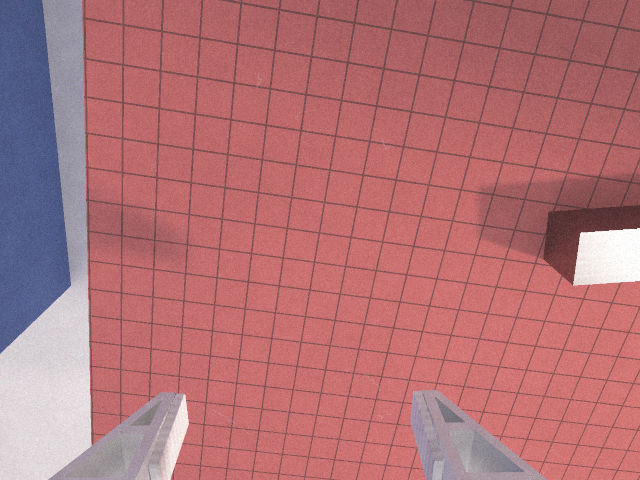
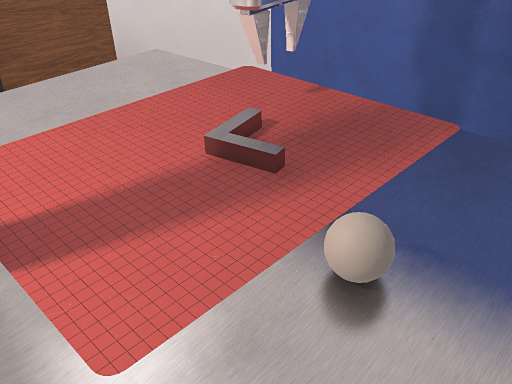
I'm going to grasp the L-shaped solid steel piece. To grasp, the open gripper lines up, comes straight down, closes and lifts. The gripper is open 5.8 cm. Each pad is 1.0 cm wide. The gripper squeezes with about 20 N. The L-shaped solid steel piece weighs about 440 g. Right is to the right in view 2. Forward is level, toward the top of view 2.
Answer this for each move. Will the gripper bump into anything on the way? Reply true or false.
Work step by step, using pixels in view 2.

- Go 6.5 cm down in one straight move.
Path of the gripper's tip: [277, 56] to [276, 105]
Height above the table: 5.5 cm to -0.9 cm
After 5.6 cm, a finger hits the table at [267, 106].
Answer: true
